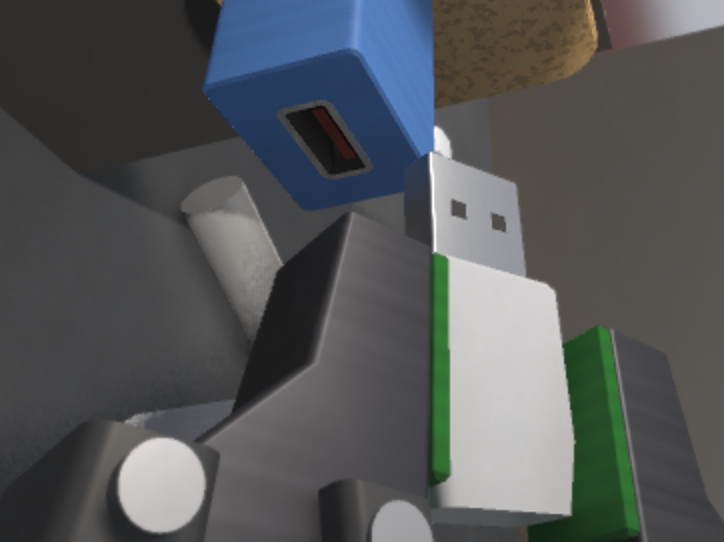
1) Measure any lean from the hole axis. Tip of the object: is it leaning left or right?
Left.
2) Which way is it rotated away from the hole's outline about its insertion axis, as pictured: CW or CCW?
CCW
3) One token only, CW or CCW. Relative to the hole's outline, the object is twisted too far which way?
CCW
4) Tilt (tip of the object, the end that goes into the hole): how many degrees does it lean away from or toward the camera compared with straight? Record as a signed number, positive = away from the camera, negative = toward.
-6°
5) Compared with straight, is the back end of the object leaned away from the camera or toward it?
Away from the camera
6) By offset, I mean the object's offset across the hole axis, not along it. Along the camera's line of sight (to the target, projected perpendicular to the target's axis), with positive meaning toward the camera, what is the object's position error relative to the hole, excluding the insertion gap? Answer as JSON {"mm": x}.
{"mm": 6.1}
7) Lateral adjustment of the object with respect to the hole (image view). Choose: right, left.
Left
